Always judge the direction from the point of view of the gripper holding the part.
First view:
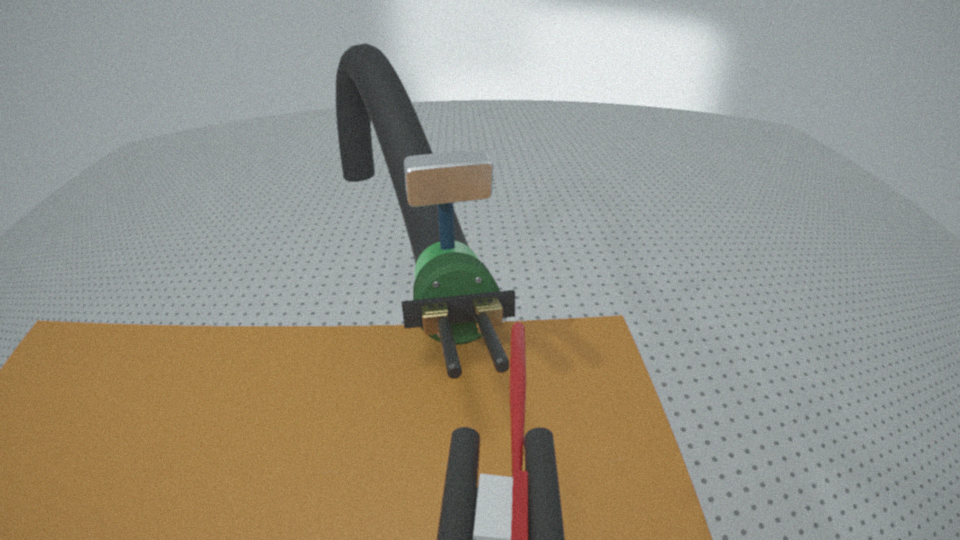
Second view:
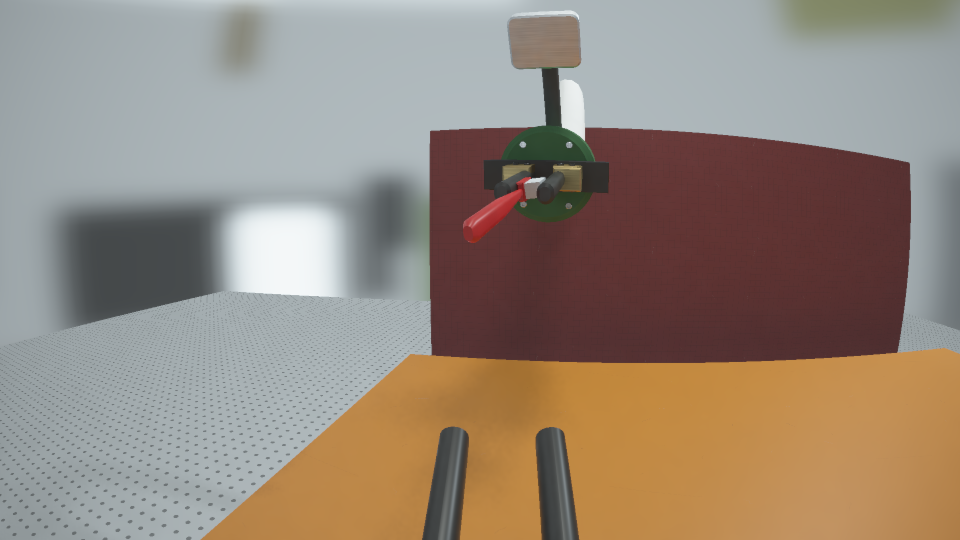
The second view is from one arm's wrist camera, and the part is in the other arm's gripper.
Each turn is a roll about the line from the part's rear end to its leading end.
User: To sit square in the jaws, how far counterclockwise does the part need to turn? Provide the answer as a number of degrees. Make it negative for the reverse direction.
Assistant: +8

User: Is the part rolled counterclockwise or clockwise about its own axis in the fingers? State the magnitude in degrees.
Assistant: 8 degrees clockwise

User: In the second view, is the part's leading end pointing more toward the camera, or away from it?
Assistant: toward
